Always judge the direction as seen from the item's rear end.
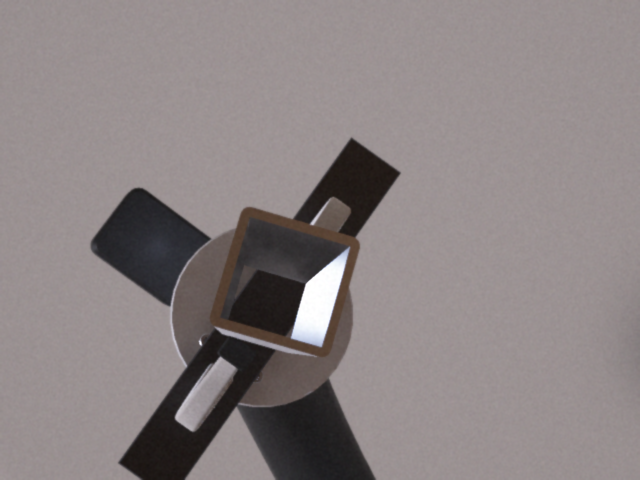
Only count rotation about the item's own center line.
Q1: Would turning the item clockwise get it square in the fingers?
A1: no
